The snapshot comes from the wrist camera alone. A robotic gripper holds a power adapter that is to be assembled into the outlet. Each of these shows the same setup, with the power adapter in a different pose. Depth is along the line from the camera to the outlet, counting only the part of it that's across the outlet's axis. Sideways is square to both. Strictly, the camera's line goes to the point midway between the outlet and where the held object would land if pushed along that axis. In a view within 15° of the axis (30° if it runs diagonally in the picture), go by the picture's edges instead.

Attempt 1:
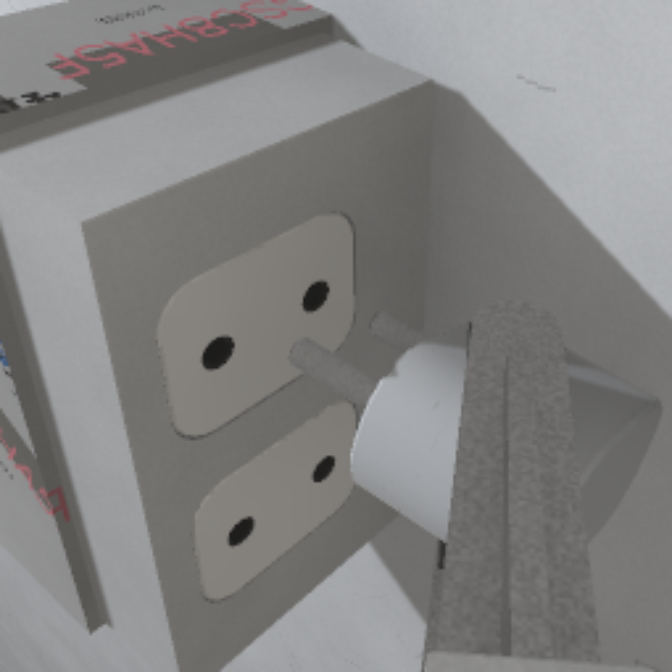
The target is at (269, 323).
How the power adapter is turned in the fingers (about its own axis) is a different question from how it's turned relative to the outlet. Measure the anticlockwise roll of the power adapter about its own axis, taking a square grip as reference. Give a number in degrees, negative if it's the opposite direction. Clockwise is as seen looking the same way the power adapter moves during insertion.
-19.9
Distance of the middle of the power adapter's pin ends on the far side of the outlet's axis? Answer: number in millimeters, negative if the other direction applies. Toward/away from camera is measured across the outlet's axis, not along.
1
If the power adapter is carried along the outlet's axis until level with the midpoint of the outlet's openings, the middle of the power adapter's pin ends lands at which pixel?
(289, 303)
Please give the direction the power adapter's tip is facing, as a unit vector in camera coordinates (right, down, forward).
[-0.84, -0.43, 0.34]

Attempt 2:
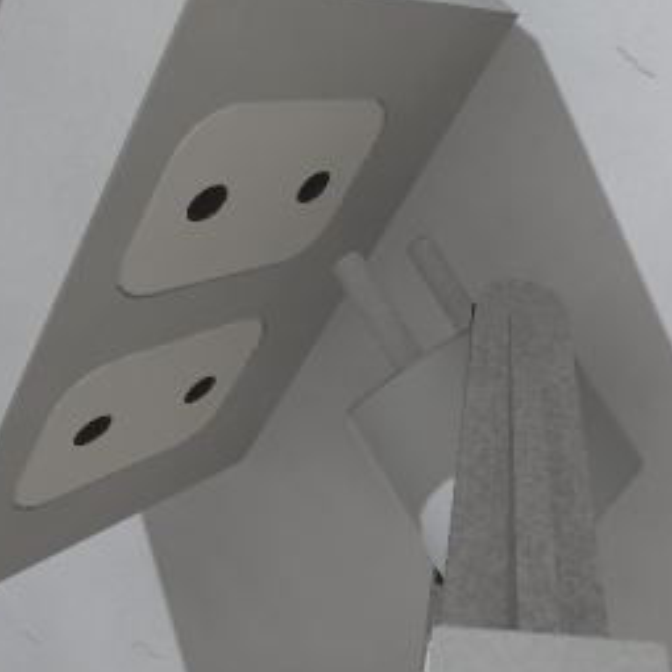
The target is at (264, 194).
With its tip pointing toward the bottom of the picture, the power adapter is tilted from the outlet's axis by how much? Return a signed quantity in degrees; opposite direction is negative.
-13.4
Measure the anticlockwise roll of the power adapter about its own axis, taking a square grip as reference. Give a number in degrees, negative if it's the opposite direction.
-25.7
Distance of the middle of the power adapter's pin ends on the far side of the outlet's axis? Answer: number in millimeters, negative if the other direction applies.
17
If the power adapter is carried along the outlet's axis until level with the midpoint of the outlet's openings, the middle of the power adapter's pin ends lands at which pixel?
(337, 205)
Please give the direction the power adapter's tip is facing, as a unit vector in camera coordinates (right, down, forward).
[-0.54, -0.83, 0.12]

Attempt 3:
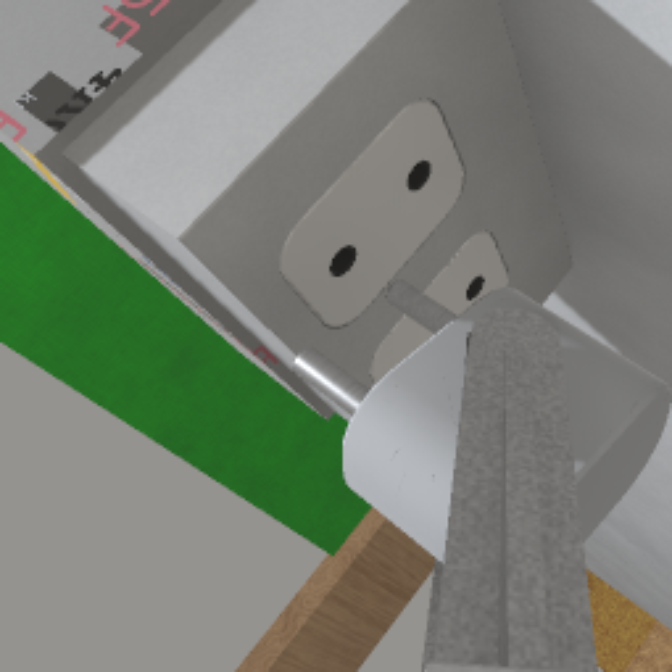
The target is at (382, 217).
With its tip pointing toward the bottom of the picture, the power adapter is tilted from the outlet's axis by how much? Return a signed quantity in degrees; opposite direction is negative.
-0.1
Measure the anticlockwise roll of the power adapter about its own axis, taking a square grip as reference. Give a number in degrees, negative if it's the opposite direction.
8.0
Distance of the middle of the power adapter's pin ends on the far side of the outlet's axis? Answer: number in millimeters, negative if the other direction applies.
-3
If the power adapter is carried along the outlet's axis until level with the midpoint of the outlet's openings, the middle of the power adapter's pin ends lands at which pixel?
(313, 296)
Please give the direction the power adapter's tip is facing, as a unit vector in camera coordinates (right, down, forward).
[-0.78, -0.47, 0.41]

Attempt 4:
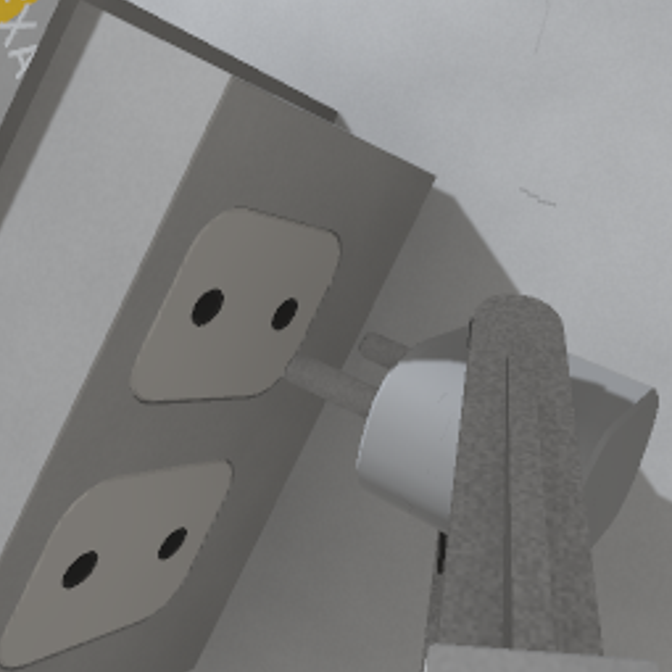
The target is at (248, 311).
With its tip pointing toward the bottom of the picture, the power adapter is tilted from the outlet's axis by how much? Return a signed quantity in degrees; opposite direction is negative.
5.7
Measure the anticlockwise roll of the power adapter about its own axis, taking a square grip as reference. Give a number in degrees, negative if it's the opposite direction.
-25.3
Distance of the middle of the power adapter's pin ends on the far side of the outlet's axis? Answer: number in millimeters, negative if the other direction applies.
8
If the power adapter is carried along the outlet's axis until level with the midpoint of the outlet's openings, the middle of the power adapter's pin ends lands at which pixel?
(277, 321)
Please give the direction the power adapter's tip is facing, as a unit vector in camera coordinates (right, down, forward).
[-0.88, -0.34, 0.32]

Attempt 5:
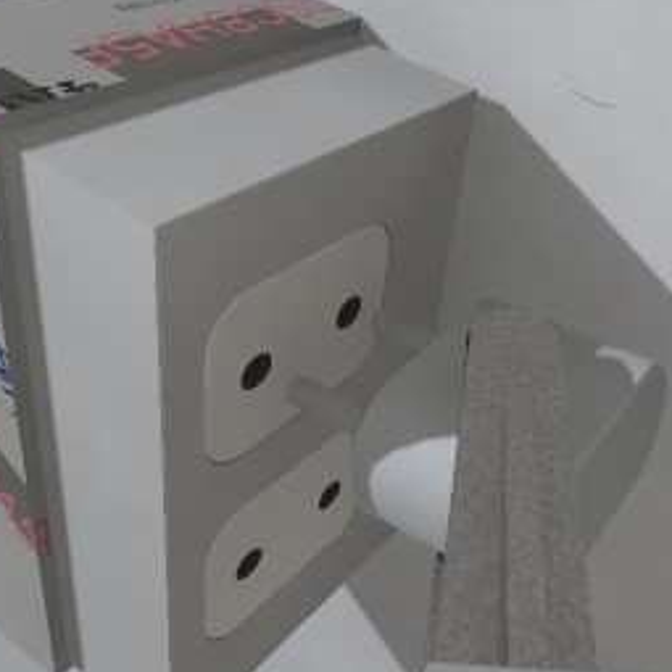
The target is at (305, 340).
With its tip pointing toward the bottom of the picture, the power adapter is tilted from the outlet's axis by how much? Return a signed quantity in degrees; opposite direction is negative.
4.6
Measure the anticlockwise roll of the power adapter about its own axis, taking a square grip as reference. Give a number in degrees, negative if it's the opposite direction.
1.0
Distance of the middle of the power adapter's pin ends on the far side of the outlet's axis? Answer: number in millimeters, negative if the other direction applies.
9
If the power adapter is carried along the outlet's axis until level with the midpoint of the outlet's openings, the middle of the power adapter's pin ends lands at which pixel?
(333, 350)
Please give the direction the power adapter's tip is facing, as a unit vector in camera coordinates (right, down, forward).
[-0.86, -0.32, 0.41]

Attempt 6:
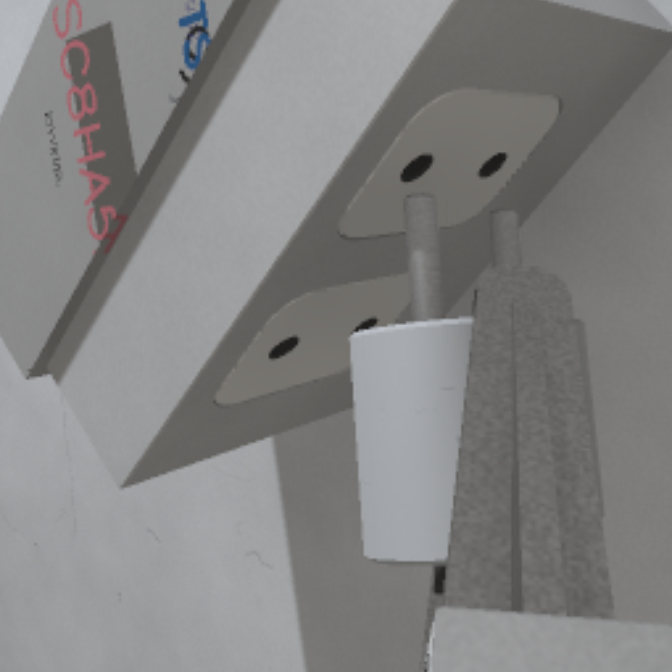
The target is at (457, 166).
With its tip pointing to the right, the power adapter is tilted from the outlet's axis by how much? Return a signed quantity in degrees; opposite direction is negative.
34.1
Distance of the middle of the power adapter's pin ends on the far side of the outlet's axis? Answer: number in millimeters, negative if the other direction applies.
-4
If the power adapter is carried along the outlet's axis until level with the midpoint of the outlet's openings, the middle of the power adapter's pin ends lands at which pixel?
(434, 168)
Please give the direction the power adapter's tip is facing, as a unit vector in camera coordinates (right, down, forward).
[-0.09, -0.99, 0.14]

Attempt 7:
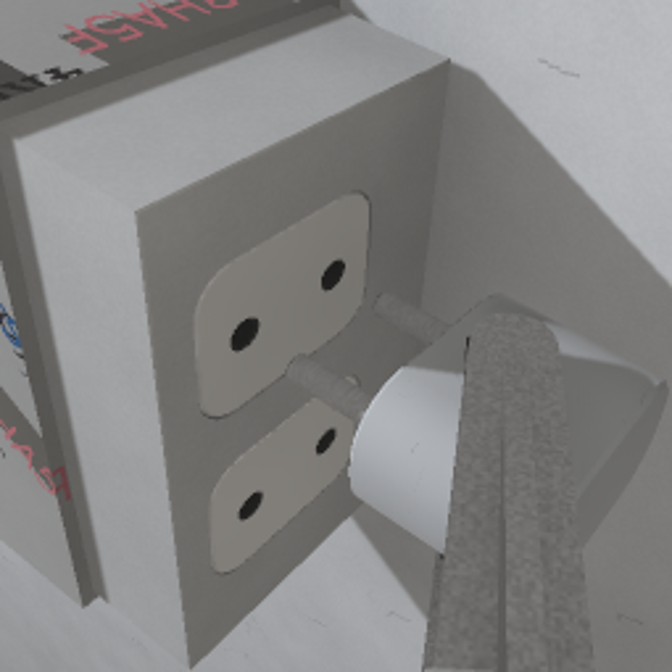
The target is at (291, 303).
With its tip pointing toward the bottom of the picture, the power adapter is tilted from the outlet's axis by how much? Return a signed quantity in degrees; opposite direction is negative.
0.0
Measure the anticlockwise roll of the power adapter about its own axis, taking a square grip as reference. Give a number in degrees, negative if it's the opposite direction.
0.0
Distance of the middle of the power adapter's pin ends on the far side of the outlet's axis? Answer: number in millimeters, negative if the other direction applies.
0
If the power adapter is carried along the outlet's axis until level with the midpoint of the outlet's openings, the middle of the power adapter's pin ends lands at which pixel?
(291, 303)
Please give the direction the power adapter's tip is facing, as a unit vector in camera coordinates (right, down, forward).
[-0.84, -0.43, 0.34]

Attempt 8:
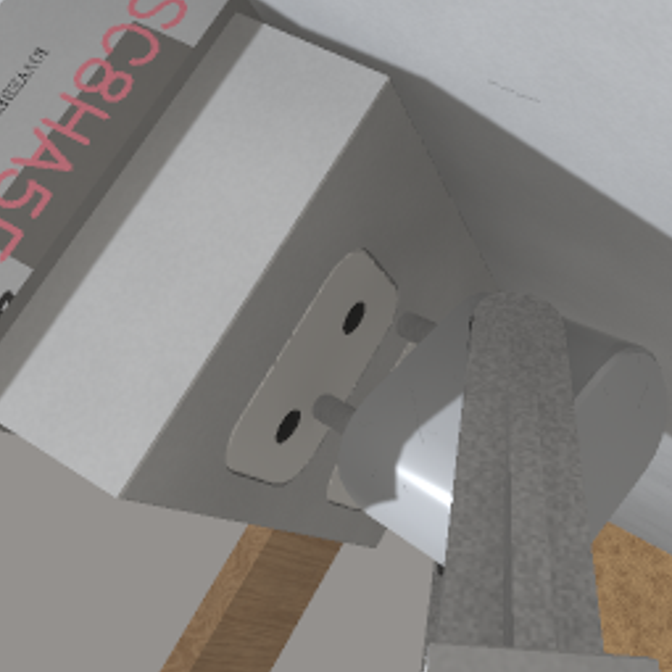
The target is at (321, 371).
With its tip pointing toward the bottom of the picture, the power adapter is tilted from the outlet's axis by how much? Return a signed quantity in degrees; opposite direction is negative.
0.4
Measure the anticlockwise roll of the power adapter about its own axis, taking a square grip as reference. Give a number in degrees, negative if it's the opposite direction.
20.4
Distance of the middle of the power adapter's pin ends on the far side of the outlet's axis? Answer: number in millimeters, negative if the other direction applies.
7
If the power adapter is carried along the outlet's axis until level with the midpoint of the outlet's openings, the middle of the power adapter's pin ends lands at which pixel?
(352, 356)
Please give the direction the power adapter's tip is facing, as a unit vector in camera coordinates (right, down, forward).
[-0.73, -0.24, 0.64]
